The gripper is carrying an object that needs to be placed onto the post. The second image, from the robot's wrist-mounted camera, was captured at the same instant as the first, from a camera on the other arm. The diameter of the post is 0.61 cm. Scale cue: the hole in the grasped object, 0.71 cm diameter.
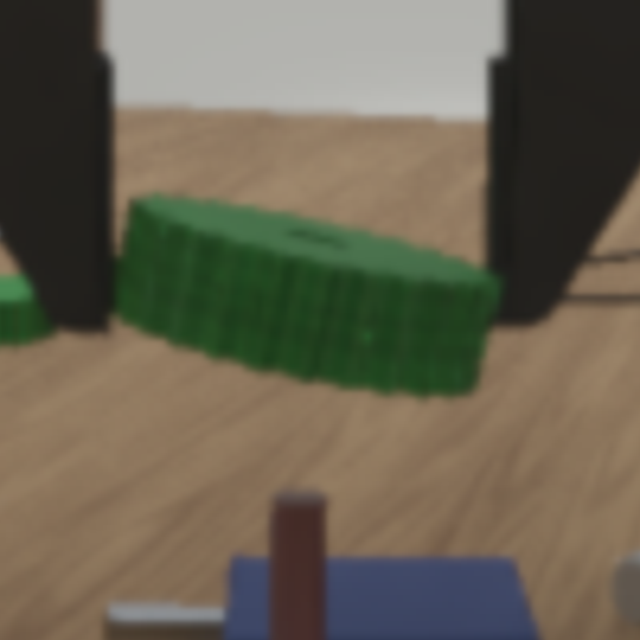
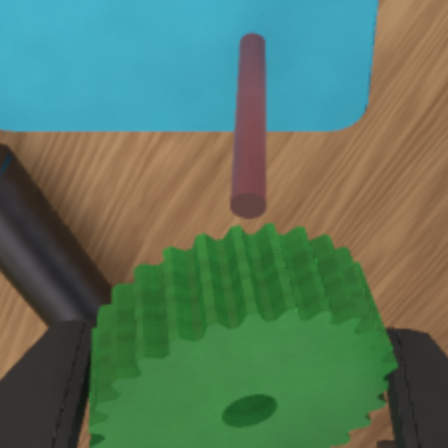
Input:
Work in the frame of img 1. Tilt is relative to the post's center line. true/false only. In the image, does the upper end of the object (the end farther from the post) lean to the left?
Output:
false
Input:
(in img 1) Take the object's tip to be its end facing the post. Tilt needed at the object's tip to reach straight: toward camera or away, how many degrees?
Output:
Away, 2°
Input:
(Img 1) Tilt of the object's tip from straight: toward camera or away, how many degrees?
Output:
Toward, 2°
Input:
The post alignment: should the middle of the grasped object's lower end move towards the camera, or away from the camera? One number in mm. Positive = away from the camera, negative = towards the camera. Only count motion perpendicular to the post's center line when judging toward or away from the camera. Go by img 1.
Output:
+3.5
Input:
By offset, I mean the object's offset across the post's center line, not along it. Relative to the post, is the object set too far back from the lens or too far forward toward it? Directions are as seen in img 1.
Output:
Too far forward toward the lens, 3.5 mm.
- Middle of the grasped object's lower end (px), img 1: (292, 347)
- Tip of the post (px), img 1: (299, 496)
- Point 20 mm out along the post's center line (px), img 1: (302, 311)
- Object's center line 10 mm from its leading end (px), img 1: (312, 253)
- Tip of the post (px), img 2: (248, 206)
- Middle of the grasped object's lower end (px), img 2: (234, 320)
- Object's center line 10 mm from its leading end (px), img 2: (247, 396)
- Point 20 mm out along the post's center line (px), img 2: (245, 329)
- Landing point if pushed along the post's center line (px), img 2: (238, 219)
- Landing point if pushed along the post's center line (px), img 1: (289, 504)
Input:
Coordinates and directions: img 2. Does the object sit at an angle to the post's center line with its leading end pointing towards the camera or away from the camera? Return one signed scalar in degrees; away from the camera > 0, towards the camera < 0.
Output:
+1
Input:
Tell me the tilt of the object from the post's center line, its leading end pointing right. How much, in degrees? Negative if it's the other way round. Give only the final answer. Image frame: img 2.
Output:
-12
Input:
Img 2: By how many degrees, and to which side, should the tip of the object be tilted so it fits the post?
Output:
12° to the right
